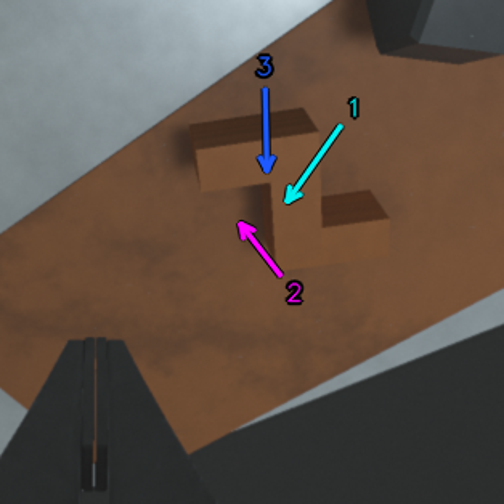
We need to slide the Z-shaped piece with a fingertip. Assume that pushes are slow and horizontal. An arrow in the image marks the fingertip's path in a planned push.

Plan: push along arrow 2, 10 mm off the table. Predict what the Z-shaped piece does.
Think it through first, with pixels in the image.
The push goes from [280, 275] to [240, 223].
In the image, it goes mostly up.
The center of mass is at [289, 190].
The push's line passes left of the center of mass.
Pushing up, left of the center of mass, turns it clockwise.
Answer: It slides, and turns clockwise by about 20° (seen from above).
